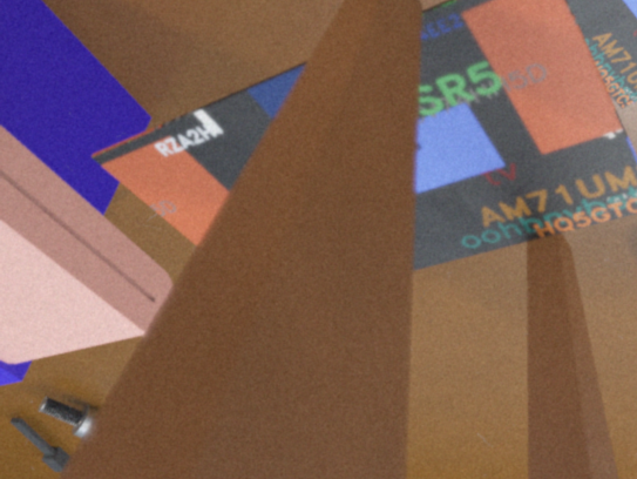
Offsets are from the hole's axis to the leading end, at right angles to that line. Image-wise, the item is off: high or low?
Low

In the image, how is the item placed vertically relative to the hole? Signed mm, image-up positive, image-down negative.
-8.5 mm

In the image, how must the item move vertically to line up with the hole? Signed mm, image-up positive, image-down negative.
+8.5 mm

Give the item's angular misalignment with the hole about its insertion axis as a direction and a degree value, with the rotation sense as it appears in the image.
anticlockwise 2 deg

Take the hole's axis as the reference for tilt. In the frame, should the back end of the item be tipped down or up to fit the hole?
down

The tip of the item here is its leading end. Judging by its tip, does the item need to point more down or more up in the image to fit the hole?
up

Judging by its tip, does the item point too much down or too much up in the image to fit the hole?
down
